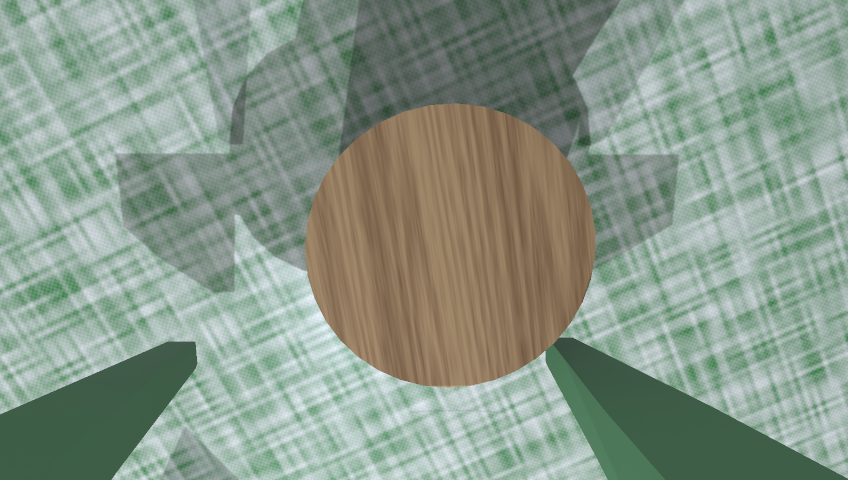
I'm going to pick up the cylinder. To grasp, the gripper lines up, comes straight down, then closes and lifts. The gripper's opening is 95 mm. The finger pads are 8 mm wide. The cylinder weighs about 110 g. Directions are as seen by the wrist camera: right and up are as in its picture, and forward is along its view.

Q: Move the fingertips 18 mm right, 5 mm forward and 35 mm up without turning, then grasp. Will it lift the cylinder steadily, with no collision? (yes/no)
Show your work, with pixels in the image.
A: Open fingertips: (270, 222) and (606, 221)
Their height above the table: 21 mm
Way in: clear.
The fingers overlap it by 27 mm from their tips.
Width at the pads: 67 mm
Once gripped, the pads press on it head-on.
Weight: about 110 g
Center of mass: (444, 233), 3 mm horizontally from the middle of where it's gripped
The pads can hold that.
Answer: yes

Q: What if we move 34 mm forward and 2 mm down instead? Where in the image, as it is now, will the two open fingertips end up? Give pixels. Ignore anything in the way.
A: (238, 339) and (523, 336)

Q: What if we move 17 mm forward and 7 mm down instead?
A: (220, 364) and (533, 361)

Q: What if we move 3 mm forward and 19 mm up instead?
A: (200, 281) and (543, 279)

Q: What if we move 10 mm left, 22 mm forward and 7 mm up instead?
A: (195, 315) and (499, 312)

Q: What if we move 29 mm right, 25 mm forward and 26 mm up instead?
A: (320, 253) and (617, 251)

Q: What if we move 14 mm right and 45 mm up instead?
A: (249, 185) and (597, 185)
